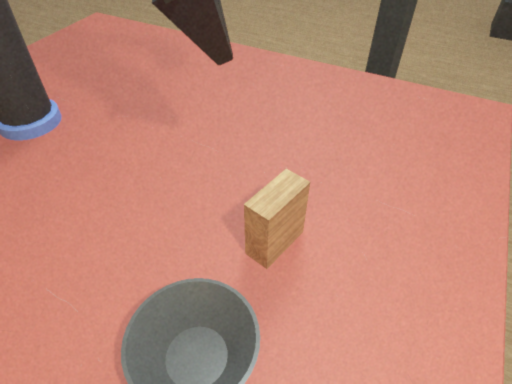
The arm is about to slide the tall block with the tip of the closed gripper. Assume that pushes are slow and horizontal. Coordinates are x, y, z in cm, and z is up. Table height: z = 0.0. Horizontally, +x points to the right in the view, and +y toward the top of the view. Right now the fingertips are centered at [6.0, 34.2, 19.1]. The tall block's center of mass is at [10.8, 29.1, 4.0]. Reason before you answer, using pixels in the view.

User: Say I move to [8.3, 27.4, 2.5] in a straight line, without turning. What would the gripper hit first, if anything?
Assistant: Path of the gripper's tip: [226, 61] to [252, 240]
Height above the table: 19.1 cm to 2.5 cm
After 13.6 cm, a finger hits the tall block at [250, 198].
Answer: The tall block
